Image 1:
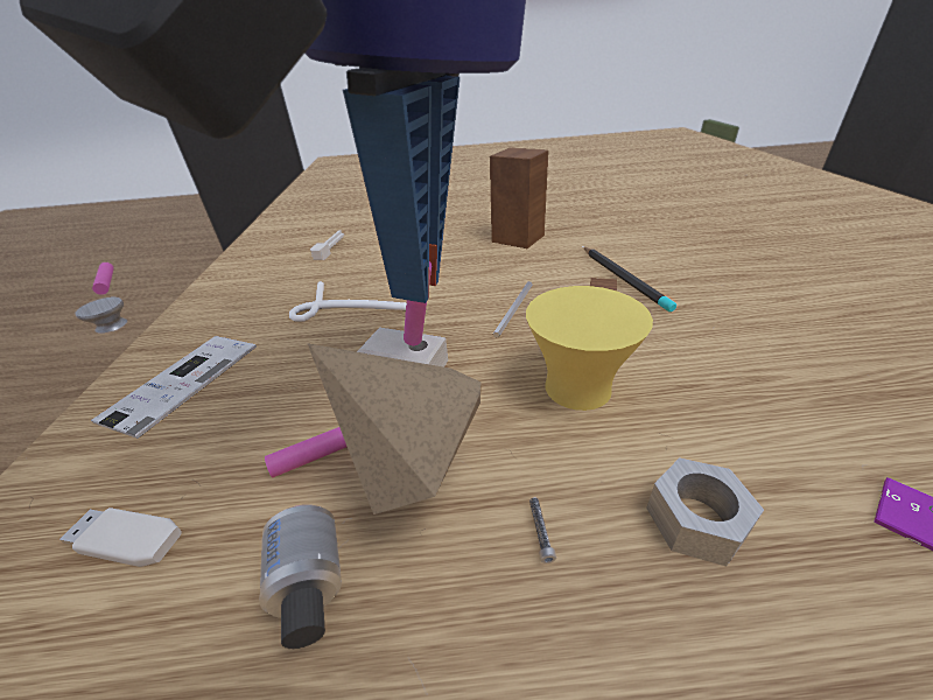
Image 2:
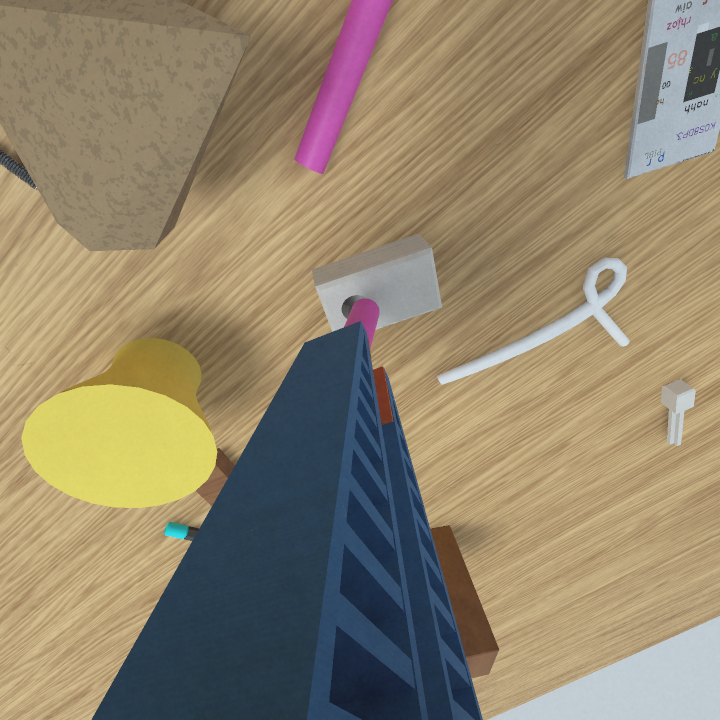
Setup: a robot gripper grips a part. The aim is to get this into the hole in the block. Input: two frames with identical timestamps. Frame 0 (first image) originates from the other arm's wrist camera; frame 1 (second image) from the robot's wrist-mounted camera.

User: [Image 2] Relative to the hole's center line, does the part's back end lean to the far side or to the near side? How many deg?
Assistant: Near side, 10°
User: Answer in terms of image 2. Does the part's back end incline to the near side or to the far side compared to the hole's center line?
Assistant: Near side
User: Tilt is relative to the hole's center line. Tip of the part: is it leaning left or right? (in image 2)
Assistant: Right.
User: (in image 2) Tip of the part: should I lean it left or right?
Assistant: Left.
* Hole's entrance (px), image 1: (418, 345)
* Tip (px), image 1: (412, 338)
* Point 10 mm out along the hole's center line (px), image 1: (415, 331)
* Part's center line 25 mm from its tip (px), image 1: (416, 308)
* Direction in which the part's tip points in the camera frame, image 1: [-0.17, 0.63, 0.75]
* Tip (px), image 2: (365, 311)
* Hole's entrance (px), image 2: (355, 308)
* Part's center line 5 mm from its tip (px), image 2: (363, 316)
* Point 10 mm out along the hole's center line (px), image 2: (360, 320)
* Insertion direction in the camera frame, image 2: [-0.17, -0.56, 0.81]
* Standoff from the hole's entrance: 4.0 mm
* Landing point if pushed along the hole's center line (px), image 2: (363, 306)
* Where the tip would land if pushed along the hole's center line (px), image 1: (413, 344)
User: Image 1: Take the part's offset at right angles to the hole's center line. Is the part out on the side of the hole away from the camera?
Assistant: Yes
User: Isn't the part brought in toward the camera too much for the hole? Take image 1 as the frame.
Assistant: No
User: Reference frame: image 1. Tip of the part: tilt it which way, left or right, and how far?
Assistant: 10° to the right
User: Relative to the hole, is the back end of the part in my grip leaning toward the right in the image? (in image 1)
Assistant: Yes
